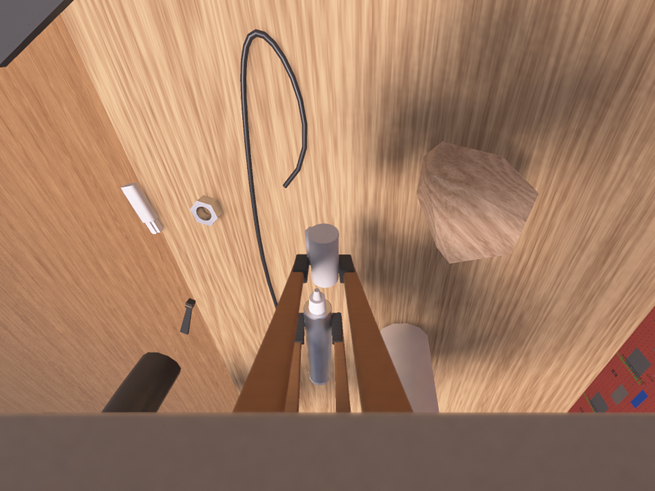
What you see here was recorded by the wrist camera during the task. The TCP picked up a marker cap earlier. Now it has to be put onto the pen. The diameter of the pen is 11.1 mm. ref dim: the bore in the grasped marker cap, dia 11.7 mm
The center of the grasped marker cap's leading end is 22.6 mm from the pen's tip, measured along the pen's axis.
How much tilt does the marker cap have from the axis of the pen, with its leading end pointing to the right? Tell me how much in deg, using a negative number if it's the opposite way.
1

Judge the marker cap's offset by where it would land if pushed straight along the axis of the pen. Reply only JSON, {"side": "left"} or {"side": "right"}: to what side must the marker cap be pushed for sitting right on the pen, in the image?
{"side": "left"}

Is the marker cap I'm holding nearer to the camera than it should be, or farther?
It's nearer than it should be.

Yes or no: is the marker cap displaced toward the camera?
Yes

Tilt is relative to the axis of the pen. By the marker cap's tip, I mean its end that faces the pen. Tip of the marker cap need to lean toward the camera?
Yes

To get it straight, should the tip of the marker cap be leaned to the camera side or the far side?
Lean it 3° to the camera side.

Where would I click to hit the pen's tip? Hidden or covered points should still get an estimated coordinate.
(316, 290)

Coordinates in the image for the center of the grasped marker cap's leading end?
(325, 277)

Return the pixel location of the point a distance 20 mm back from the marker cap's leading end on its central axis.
(324, 249)

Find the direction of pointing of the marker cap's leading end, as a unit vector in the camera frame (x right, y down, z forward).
[0.03, 0.72, 0.69]

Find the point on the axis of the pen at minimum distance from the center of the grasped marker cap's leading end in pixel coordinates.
(315, 262)

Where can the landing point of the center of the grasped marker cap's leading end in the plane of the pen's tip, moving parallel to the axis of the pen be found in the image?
(325, 305)

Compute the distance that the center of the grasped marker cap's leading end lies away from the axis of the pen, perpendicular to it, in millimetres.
12.9
